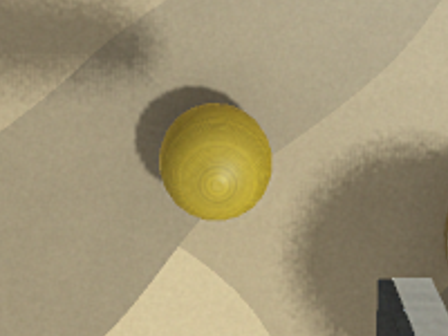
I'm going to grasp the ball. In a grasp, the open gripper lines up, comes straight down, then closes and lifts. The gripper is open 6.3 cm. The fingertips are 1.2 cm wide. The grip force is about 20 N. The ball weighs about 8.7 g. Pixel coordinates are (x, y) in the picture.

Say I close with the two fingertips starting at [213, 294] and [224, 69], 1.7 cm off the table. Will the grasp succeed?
Yes
